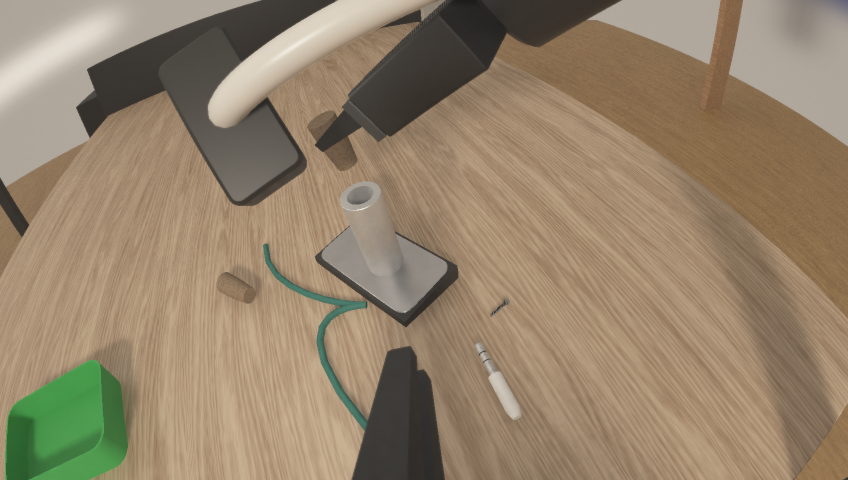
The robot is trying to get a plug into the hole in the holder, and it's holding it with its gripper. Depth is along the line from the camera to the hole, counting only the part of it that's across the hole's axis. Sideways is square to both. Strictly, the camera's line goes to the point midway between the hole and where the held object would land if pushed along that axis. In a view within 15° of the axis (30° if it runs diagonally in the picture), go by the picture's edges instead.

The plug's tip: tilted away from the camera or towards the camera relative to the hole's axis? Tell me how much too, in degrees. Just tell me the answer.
towards, 6 degrees
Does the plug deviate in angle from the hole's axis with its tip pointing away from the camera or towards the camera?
towards
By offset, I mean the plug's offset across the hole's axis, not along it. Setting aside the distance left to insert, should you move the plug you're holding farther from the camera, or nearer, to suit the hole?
Nearer
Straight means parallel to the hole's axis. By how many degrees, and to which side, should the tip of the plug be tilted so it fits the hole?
10° to the left
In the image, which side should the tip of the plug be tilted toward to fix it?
Left
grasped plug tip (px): [347, 163]
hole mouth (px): [360, 195]
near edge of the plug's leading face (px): [349, 168]
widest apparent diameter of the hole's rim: 28 px
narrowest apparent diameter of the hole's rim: 17 px
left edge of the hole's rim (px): [347, 200]
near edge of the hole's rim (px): [363, 203]
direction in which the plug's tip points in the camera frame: [0.36, 0.65, 0.67]
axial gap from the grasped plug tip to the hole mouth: 28 mm
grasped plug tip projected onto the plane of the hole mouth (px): [358, 193]
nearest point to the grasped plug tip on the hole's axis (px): [349, 165]
